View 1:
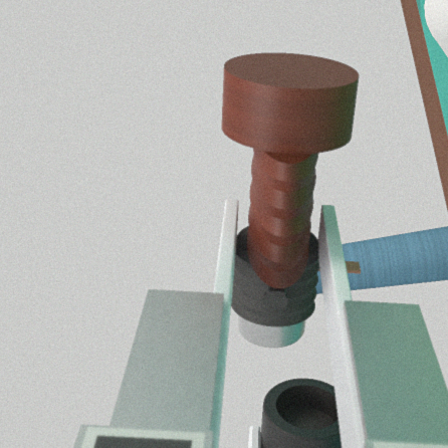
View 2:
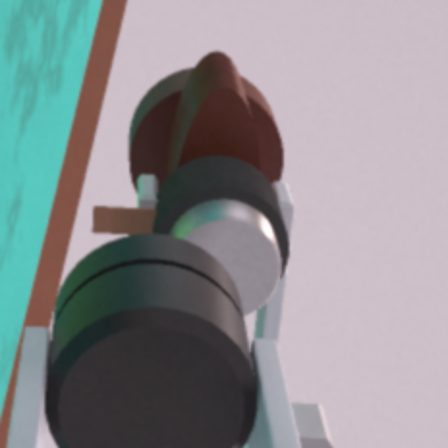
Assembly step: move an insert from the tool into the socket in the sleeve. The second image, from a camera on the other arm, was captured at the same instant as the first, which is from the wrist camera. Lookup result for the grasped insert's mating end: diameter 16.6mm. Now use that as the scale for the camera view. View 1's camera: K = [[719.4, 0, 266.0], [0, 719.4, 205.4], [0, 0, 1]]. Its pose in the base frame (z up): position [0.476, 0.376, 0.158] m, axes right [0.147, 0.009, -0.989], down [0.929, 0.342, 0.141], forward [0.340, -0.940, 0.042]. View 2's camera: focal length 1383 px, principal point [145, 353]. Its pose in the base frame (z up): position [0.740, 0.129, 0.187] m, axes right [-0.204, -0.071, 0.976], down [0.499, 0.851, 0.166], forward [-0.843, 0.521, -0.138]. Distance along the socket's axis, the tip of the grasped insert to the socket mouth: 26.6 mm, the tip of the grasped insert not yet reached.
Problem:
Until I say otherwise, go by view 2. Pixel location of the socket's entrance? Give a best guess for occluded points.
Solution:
[148, 320]
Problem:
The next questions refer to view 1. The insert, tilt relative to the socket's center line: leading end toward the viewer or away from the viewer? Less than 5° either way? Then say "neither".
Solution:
neither
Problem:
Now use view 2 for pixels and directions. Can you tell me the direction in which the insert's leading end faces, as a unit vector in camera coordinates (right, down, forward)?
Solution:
[0.01, 0.44, -0.90]
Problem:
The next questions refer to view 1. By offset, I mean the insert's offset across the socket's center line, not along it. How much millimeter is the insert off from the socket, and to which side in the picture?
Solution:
11.3 mm to the left
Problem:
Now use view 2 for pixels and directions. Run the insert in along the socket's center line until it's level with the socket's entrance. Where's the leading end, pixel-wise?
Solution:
[238, 350]
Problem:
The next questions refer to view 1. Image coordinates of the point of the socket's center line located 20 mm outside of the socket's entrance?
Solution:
[315, 344]
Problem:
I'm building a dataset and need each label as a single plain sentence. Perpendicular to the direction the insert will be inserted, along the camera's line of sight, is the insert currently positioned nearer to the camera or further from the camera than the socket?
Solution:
It is positioned nearer to the camera.
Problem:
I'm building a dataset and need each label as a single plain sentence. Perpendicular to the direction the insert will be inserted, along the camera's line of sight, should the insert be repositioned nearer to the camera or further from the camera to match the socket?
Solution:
It should be repositioned further from the camera.
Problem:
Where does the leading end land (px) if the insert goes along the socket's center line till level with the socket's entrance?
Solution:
[263, 413]
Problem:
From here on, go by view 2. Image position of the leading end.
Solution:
[224, 270]
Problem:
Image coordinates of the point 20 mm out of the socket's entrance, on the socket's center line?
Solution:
[146, 260]
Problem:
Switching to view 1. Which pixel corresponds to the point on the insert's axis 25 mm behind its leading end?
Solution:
[278, 237]
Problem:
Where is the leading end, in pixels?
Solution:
[270, 328]
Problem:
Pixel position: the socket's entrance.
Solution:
[308, 406]
